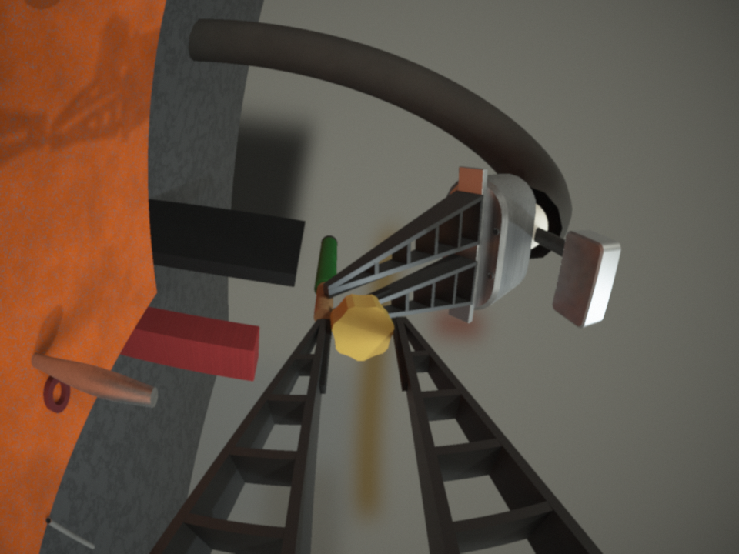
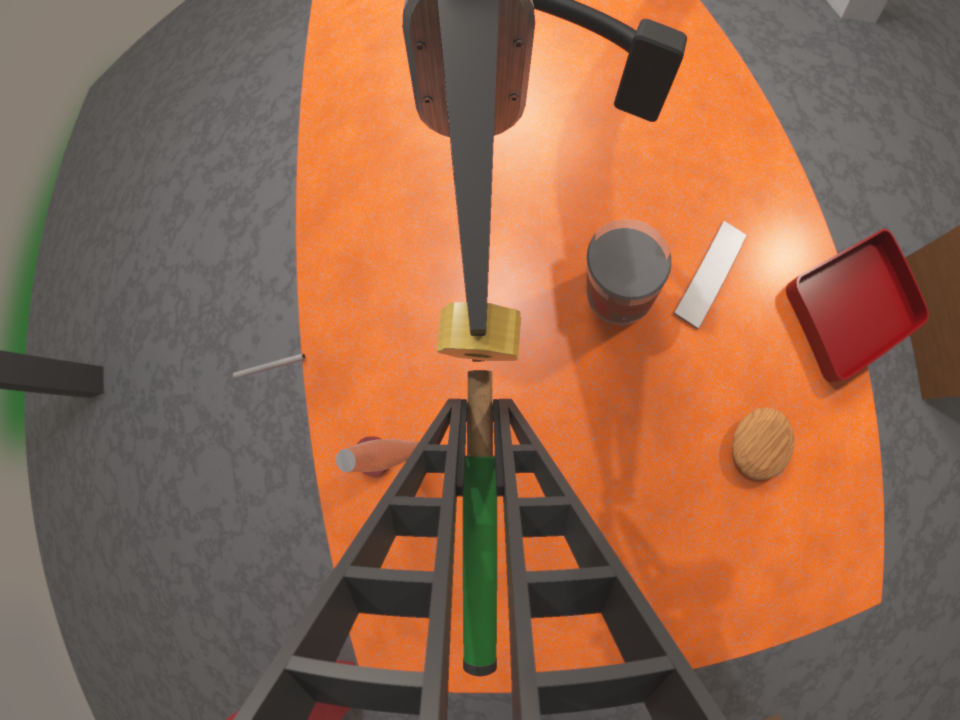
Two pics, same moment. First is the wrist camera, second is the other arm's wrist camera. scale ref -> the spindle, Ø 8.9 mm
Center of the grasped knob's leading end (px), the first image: [359, 319]
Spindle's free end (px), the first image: [323, 317]
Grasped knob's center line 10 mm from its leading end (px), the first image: [362, 329]
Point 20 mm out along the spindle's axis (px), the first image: [321, 341]
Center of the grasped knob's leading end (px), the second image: [478, 355]
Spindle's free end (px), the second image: [480, 371]
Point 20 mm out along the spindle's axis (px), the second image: [480, 317]
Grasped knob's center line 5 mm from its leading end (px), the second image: [479, 340]
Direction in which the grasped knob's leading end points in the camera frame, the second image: [-0.09, 0.99, -0.11]
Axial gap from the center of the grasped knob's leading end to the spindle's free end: 2.7 mm
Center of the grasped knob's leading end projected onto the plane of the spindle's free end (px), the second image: [478, 364]
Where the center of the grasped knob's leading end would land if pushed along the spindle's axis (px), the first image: [358, 316]

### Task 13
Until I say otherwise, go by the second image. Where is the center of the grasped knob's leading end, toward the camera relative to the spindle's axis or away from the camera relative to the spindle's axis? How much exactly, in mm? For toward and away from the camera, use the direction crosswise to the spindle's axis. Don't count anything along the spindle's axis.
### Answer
Toward, 16.5 mm

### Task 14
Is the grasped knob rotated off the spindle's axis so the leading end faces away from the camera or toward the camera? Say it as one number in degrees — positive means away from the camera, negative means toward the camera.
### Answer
4

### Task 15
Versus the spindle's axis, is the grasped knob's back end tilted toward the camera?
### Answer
Yes

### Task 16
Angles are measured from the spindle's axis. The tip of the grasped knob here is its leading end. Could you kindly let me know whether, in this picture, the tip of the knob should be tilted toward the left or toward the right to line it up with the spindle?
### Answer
The tip should be tilted toward the right.

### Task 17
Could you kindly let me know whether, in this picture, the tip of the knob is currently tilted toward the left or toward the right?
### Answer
The tip is tilted toward the left.

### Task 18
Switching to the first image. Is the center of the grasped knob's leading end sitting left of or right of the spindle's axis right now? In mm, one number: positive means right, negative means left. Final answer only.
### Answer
16.5

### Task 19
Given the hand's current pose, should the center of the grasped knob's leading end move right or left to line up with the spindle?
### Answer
Left
